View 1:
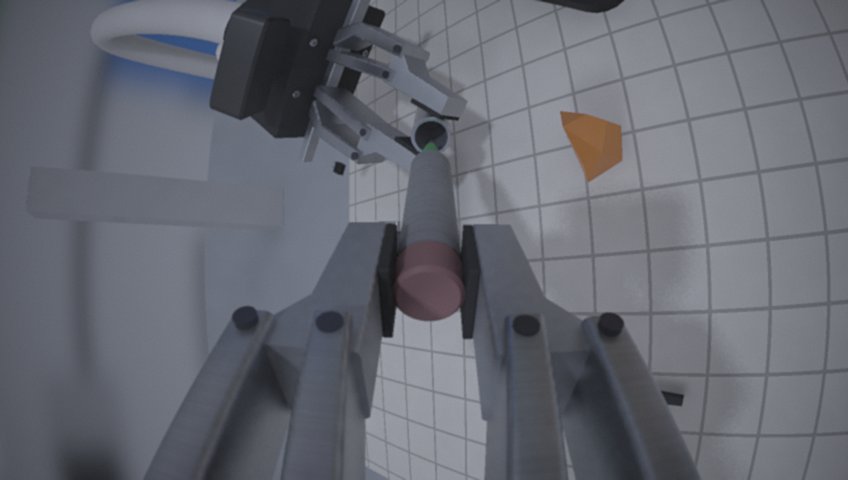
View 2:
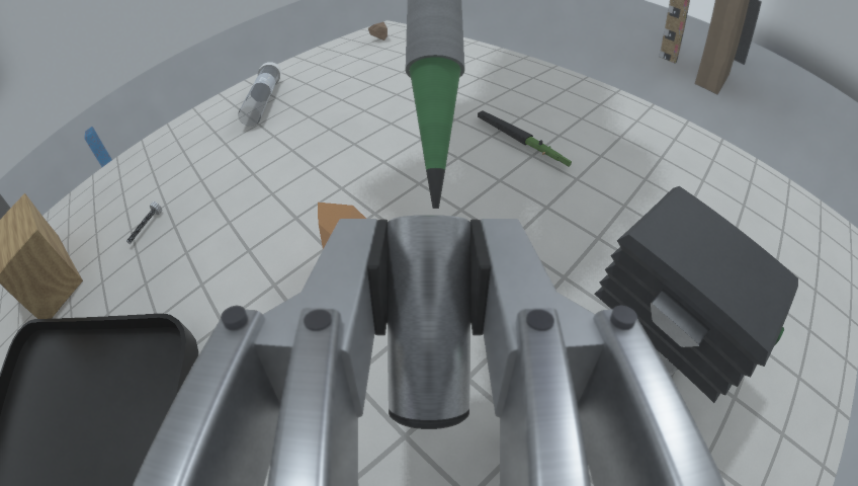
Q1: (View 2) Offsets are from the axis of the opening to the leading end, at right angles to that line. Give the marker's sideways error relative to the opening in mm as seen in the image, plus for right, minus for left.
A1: +1.6 mm
